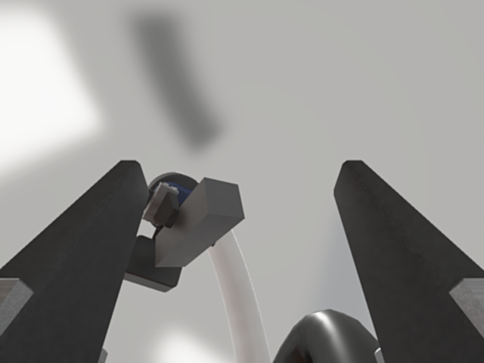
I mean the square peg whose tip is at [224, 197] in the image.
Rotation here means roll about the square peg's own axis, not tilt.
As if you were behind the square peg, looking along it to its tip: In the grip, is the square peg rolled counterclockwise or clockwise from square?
Clockwise
